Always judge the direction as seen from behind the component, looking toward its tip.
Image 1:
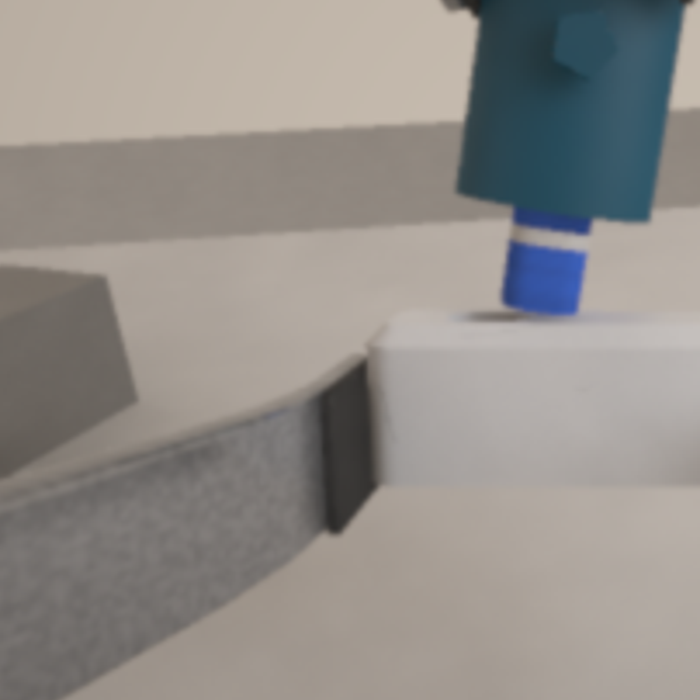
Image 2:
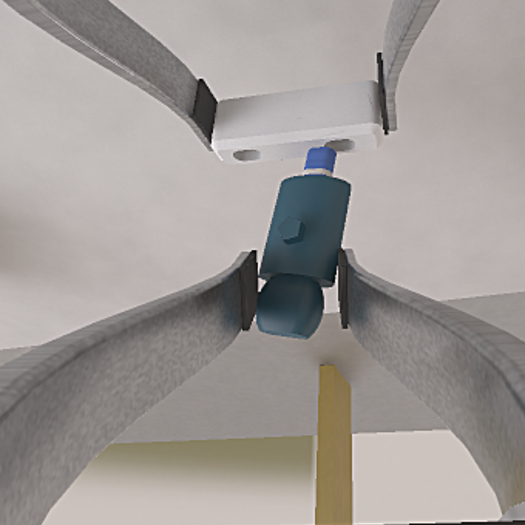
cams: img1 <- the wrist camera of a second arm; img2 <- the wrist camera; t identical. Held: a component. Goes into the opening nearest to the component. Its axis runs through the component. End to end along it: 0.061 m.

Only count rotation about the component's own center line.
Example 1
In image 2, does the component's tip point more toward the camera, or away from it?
Away

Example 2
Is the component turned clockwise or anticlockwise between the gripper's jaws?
Anticlockwise
